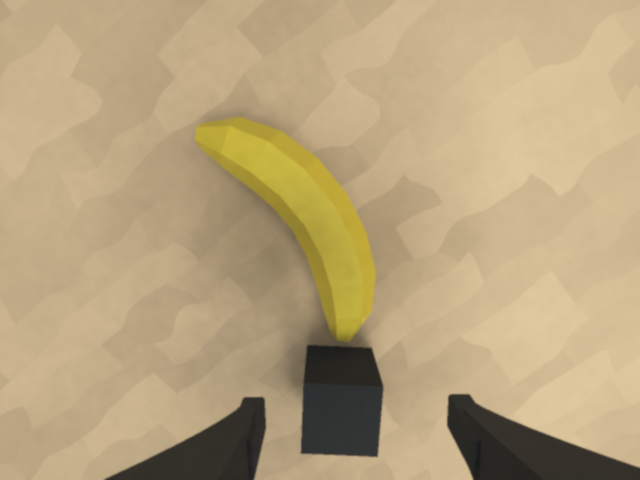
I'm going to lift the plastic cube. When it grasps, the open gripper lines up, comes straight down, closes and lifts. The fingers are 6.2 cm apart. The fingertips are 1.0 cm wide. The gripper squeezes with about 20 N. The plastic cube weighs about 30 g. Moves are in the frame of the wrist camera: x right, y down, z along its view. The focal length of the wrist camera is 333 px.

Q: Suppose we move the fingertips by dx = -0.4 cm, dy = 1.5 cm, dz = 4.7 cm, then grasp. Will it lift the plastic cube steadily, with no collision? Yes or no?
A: Yes

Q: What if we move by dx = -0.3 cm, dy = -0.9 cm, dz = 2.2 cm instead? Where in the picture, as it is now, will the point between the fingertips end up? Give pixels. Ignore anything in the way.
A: (342, 360)

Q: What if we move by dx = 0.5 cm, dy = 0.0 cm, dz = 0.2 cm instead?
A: (369, 408)
